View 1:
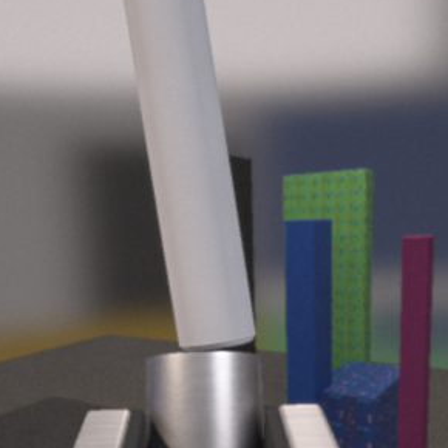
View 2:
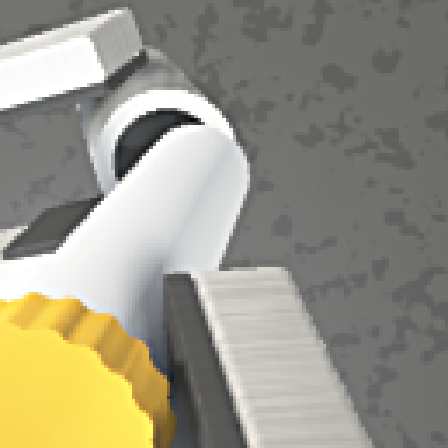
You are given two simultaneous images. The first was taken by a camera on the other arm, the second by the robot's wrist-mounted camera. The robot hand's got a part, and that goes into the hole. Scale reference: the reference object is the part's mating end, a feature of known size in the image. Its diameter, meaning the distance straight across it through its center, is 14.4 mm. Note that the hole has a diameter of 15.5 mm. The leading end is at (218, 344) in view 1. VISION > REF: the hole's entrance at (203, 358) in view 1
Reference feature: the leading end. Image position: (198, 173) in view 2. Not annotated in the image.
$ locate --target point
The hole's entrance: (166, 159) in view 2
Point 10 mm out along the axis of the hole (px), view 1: (202, 304)
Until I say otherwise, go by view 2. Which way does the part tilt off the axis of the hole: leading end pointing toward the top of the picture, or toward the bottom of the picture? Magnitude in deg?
Down, 2.7 degrees
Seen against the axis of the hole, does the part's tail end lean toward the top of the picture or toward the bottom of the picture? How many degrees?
Up, 2.7 degrees
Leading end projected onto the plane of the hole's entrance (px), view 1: (218, 360)
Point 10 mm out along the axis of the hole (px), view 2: (175, 175)
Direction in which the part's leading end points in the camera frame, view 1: [0.16, 0.99, 0.06]
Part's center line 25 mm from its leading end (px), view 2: (176, 209)
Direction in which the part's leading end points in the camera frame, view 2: [0.23, -0.12, 0.97]
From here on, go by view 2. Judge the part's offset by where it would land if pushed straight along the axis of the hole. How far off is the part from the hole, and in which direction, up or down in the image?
1.4 mm down
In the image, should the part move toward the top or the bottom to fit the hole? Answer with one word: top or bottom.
top
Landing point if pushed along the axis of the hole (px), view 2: (195, 169)
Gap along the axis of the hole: 2.9 mm
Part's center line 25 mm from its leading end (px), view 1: (197, 211)
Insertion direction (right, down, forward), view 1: [0.03, 0.99, -0.17]
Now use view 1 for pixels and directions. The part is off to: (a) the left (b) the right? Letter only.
b
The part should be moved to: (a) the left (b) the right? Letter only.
a
